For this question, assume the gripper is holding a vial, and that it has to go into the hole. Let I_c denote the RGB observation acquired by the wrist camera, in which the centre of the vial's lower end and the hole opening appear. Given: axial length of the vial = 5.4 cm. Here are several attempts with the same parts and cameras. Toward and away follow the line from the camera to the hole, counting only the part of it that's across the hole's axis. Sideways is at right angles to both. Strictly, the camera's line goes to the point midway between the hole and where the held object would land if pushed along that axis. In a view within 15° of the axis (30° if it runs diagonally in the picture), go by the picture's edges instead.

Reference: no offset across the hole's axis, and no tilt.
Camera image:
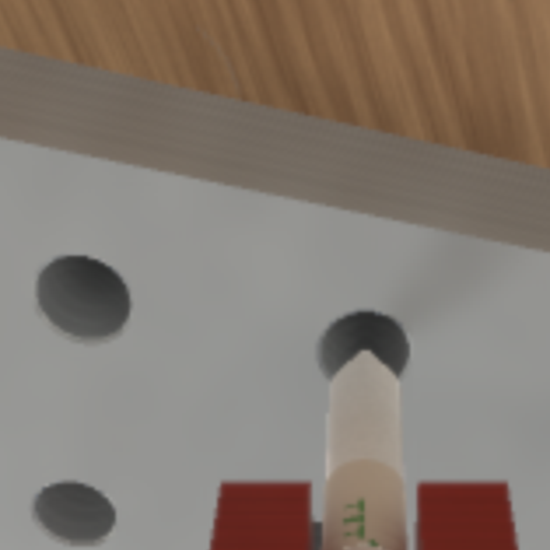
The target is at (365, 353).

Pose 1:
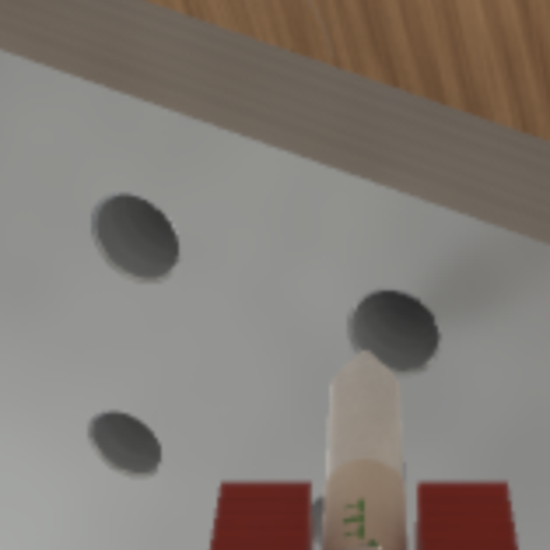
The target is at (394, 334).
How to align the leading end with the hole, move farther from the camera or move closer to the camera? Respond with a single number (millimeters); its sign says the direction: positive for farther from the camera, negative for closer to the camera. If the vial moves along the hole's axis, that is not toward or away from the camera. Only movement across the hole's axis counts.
-4
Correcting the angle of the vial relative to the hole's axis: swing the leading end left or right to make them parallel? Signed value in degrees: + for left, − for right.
-15.6
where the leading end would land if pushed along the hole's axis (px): (369, 350)

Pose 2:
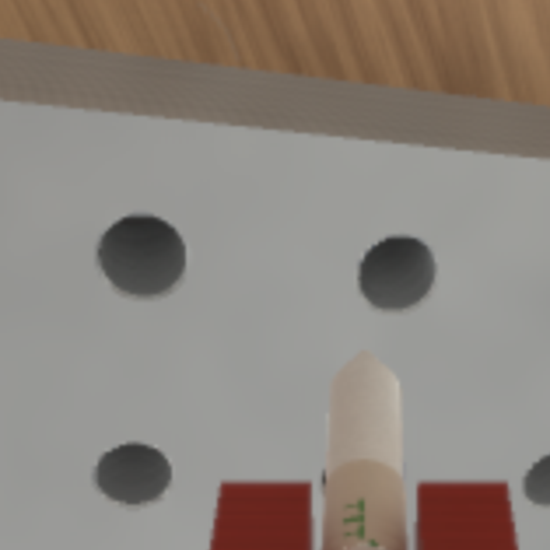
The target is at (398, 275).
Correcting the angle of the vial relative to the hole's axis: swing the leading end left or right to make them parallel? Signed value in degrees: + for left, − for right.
12.3
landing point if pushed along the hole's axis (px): (335, 288)

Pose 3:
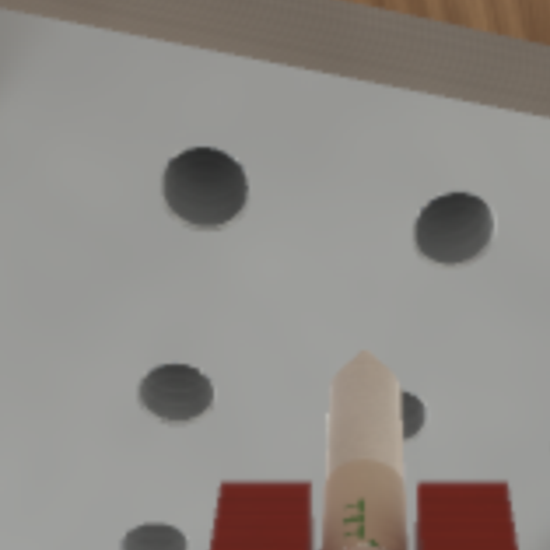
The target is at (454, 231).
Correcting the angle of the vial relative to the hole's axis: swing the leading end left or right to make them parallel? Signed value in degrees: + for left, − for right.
5.1
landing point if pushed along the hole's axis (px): (345, 252)
